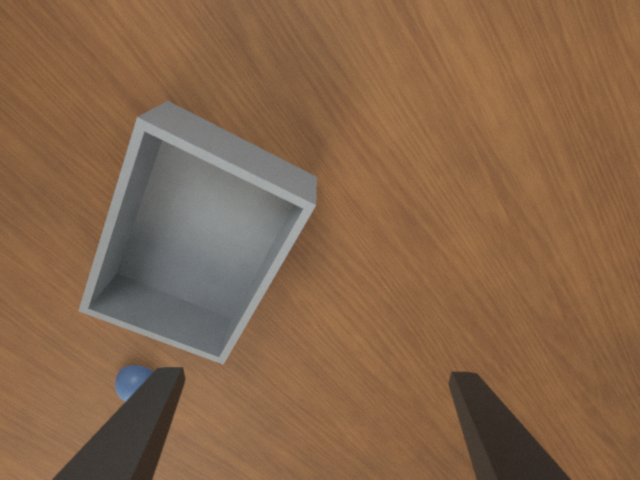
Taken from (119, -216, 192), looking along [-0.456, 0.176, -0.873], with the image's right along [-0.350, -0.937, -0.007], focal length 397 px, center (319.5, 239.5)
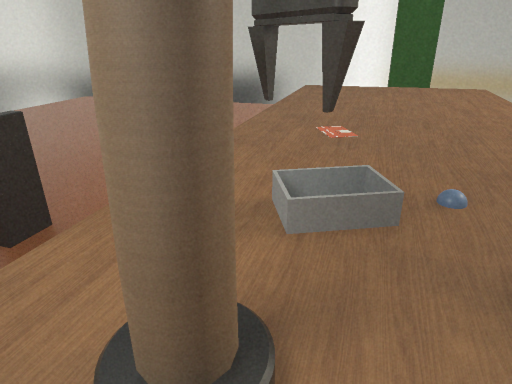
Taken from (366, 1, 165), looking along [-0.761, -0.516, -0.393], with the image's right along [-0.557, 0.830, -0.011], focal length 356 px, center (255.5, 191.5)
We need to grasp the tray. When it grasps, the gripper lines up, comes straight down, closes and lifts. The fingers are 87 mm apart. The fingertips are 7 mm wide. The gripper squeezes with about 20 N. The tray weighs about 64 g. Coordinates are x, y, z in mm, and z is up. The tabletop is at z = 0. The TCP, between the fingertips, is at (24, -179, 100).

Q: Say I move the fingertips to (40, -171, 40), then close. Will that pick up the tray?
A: No.
